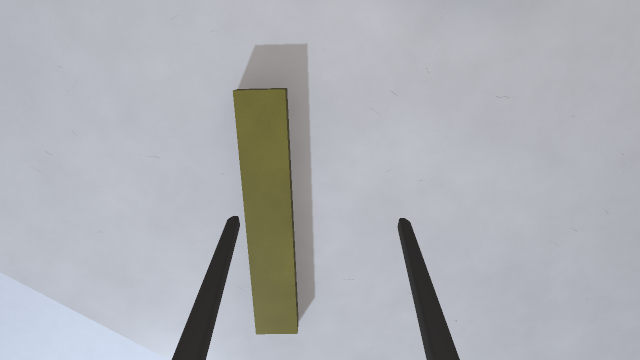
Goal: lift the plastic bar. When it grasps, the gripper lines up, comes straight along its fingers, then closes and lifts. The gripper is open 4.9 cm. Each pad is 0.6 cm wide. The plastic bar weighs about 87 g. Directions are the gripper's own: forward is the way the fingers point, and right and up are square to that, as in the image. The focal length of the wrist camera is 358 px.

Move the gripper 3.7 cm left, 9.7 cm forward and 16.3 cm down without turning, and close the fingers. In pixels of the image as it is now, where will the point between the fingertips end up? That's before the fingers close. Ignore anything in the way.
(273, 280)

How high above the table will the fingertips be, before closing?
0.7 cm

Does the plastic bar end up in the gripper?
Yes
